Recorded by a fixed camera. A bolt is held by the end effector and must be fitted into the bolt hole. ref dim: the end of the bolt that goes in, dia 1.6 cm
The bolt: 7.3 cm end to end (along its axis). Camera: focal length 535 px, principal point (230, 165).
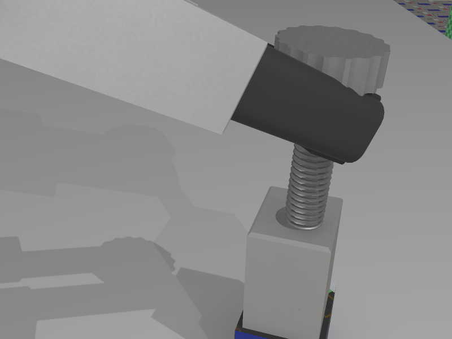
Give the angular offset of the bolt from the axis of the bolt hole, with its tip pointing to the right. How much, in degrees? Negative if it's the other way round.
-2
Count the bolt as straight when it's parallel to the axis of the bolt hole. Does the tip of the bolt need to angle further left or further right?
Further right
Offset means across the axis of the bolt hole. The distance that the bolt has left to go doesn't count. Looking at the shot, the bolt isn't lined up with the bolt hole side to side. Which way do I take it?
Left
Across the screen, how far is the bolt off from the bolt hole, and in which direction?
2.8 mm to the right
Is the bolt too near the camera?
Yes
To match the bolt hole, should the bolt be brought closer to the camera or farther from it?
Farther
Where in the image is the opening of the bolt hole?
(296, 217)
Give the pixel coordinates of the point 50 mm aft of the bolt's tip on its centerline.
(322, 104)
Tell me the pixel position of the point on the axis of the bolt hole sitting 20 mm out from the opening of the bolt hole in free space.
(301, 174)
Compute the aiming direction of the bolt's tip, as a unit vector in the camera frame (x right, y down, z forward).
[-0.07, 0.87, 0.49]
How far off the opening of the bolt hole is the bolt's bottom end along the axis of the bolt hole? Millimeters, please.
1.1 mm
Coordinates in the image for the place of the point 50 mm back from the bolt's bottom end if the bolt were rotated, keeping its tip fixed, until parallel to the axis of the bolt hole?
(316, 104)
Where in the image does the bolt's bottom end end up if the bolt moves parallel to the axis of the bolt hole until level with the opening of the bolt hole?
(303, 221)
